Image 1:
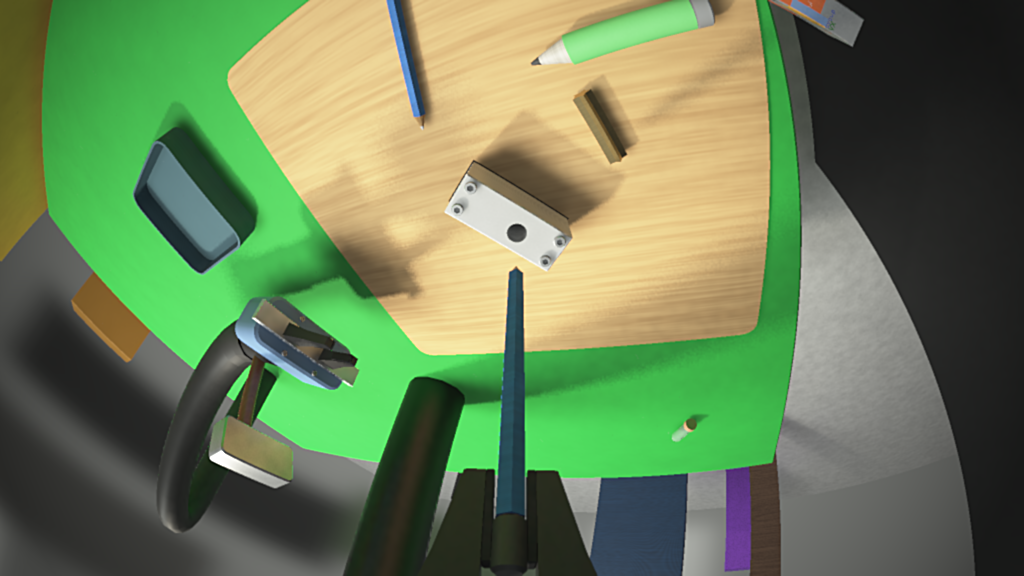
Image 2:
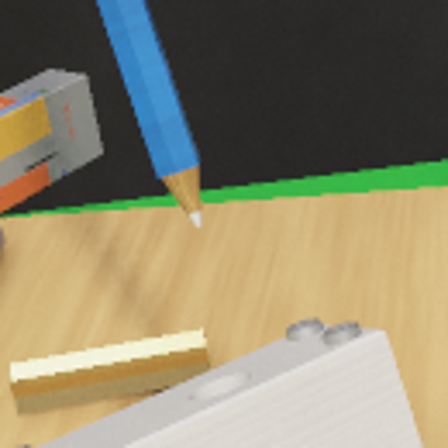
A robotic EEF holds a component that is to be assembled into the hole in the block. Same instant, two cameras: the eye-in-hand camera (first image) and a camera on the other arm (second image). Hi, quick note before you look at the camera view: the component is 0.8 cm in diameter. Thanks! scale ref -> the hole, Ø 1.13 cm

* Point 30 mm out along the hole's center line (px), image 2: (162, 221)
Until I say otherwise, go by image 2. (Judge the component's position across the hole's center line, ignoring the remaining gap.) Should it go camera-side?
No.
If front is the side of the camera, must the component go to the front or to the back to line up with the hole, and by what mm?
To the back, 4 mm.
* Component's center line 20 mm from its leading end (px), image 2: (159, 110)
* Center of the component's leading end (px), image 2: (198, 226)
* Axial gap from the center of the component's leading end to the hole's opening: 28 mm
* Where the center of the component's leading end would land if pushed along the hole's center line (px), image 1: (516, 244)
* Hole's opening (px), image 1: (516, 233)
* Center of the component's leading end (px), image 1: (516, 266)
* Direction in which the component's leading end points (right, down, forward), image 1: [0.02, -0.49, 0.87]
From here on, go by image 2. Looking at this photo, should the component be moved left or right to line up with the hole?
It should be moved left.
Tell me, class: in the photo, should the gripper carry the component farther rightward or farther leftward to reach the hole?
It should carry it farther leftward.
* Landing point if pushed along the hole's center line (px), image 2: (251, 381)
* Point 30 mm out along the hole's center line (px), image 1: (516, 255)
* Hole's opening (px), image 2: (219, 386)
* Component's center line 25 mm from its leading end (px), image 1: (515, 291)
